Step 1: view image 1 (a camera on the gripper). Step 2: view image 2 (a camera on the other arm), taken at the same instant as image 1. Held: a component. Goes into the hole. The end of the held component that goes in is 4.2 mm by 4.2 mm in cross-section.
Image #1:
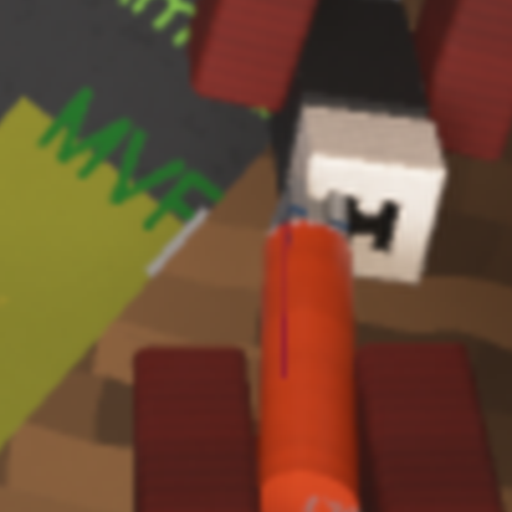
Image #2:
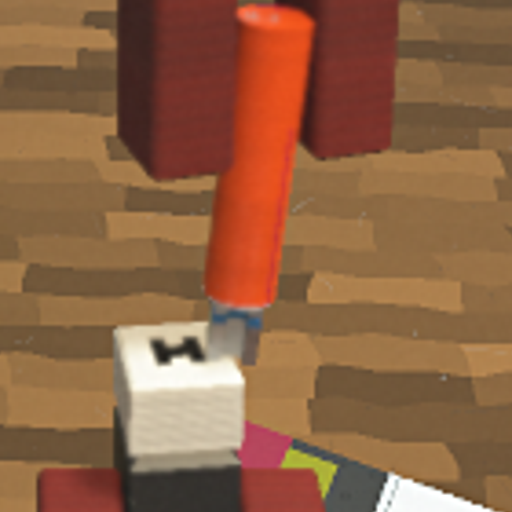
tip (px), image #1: [308, 205]
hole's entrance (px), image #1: [366, 223]
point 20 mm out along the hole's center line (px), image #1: [399, 409]
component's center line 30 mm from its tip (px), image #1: [307, 494]
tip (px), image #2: [230, 351]
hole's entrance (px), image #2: [177, 351]
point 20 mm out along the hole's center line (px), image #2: [181, 144]
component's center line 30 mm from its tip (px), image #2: [273, 32]
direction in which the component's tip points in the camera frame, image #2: [-0.09, 0.96, 0.28]
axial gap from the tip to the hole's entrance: 0.4 mm
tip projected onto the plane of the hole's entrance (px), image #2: [230, 355]
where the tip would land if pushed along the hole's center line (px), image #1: [308, 202]

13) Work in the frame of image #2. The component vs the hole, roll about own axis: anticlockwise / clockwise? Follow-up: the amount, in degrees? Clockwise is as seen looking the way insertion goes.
clockwise, 10.4 deg

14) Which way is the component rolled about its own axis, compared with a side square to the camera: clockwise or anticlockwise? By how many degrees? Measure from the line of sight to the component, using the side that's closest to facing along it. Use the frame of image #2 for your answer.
Can't tell exactly from this view: probably between 9.0 deg clockwise and 24.0 deg anticlockwise. I'd look again from closer, or from another side.

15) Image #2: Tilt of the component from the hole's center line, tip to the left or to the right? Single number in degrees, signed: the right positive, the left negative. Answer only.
-5.2

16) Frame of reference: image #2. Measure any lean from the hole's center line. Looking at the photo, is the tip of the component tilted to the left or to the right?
To the left.

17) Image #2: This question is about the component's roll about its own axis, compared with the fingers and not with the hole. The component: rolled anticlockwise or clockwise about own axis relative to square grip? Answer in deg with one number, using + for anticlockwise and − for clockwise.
-19.9

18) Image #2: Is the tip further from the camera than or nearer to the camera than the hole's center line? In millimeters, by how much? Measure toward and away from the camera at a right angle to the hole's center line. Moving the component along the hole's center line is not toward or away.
nearer, 0.2 mm
